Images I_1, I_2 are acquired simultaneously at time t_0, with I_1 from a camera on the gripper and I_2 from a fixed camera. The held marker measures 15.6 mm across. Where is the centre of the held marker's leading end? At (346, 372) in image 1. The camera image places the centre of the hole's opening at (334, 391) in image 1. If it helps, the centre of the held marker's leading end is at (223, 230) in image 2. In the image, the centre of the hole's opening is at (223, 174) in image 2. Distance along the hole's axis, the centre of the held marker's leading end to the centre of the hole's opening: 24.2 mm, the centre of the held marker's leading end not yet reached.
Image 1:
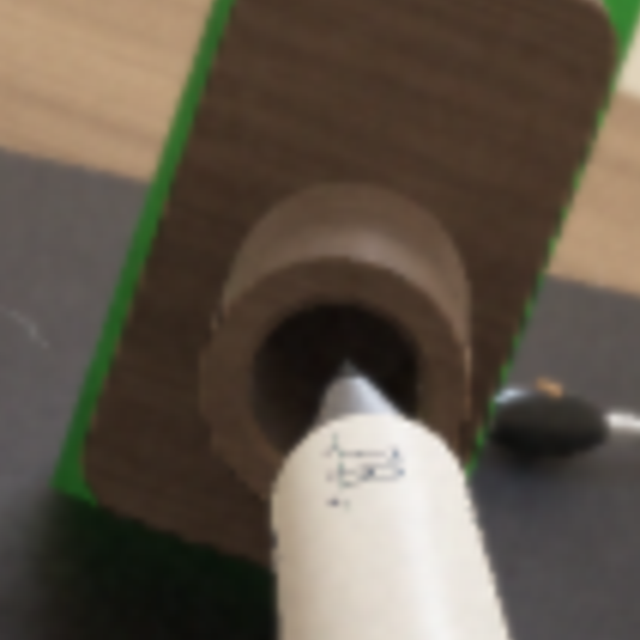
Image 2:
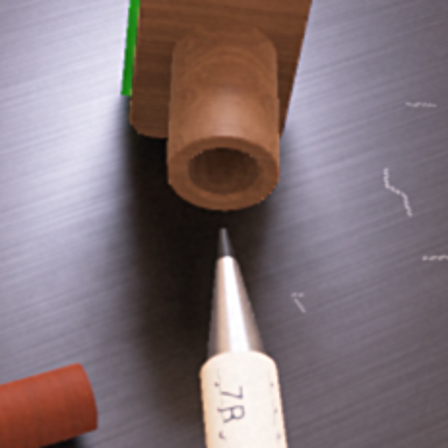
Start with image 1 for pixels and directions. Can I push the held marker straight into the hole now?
No. Tilt the held marker's tail end 5° left and 3° up in the image, pivoting on its leading end. Shift the held marker 2.2 mm left and 8.2 mm down in the image. Then guide it straight in.
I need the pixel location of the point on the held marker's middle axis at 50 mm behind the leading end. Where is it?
(380, 568)
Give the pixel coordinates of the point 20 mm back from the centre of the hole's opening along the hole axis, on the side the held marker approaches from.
(325, 446)
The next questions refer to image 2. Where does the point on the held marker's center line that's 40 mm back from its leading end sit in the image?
(239, 385)
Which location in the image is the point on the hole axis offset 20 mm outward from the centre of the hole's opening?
(222, 239)
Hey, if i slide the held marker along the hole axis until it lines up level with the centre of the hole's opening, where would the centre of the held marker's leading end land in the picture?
(223, 151)
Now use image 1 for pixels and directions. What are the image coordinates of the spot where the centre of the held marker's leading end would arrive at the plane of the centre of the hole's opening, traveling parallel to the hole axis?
(355, 311)
